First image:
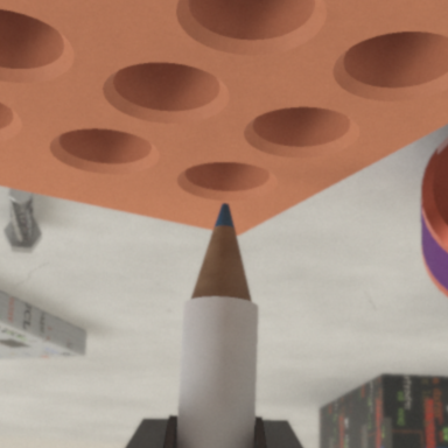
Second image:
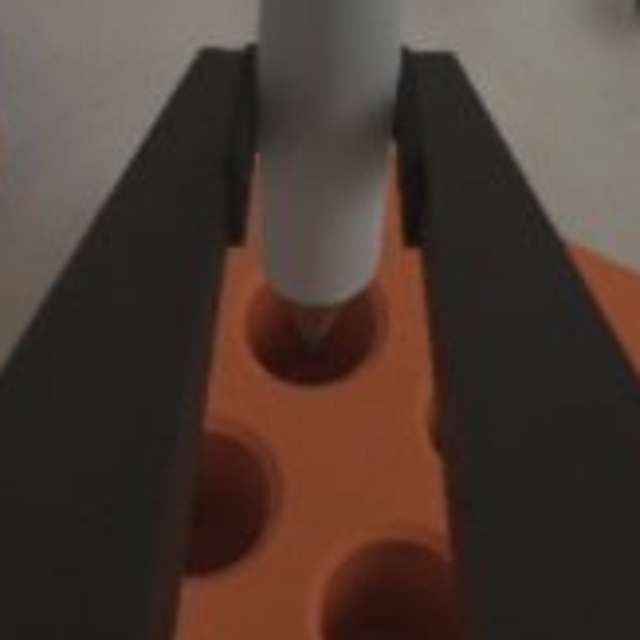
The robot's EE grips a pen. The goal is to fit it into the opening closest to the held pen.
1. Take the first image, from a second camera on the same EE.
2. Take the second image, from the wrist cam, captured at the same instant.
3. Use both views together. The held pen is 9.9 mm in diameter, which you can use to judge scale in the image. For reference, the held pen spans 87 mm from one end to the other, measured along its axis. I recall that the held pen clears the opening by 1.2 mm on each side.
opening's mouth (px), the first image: (227, 182)
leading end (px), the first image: (225, 204)
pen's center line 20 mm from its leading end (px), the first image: (219, 348)
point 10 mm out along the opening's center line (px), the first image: (225, 248)
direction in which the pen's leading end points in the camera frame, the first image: [0.04, -0.97, 0.26]
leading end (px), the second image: (312, 342)
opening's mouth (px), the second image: (310, 317)
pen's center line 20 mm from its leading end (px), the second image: (320, 209)
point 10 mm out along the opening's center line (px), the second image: (312, 257)
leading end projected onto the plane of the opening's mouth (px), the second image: (311, 374)
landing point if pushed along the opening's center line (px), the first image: (226, 166)
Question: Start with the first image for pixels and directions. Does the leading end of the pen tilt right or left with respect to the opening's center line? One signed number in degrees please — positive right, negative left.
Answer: 1.0
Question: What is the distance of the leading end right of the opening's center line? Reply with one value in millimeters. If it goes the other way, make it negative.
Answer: -0.2
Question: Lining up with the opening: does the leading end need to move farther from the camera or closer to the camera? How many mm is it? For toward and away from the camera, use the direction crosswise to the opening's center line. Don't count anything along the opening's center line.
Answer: 5.6 mm farther
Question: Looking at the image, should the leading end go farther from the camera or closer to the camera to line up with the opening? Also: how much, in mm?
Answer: 5.6 mm farther
